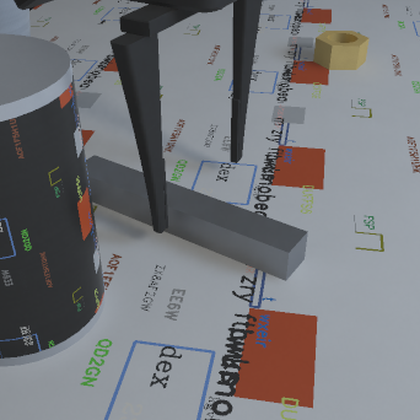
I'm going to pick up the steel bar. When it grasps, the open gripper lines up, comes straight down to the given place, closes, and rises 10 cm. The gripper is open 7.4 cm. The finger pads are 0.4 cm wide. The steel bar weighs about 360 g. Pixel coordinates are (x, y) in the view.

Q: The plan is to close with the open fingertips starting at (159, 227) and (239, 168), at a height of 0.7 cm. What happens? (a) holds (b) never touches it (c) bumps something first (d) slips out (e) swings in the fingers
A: a
